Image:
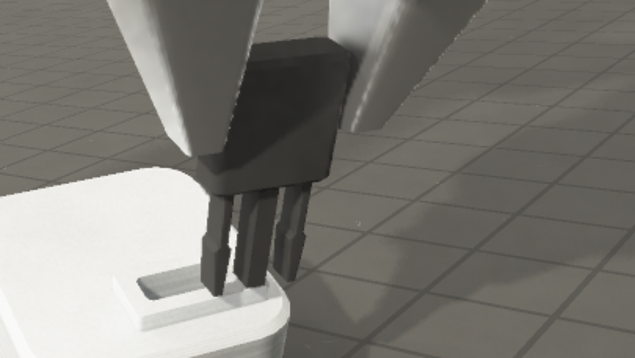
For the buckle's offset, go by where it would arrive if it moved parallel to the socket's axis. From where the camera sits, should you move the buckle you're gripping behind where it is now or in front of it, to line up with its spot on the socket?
Behind

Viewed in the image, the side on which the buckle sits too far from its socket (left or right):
Right

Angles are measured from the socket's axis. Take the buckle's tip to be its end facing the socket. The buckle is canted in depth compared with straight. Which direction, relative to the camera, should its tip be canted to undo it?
Away from the camera
